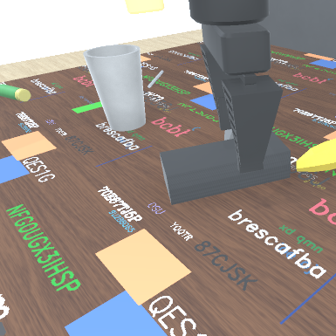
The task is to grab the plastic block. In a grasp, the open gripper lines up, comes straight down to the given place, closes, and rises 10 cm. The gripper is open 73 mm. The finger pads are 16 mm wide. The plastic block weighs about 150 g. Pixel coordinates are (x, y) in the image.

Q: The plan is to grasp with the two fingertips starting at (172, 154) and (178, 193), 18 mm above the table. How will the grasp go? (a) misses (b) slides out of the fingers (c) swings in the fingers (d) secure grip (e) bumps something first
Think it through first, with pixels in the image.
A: Way in: clear.
The fingers overlap it by 13 mm from their tips.
Width at the pads: 46 mm
Once gripped, the pads press on it head-on.
Weight: about 150 g
Center of mass: (226, 165), 49 mm horizontally from the middle of where it's gripped
The pads can hold that.
Answer: d
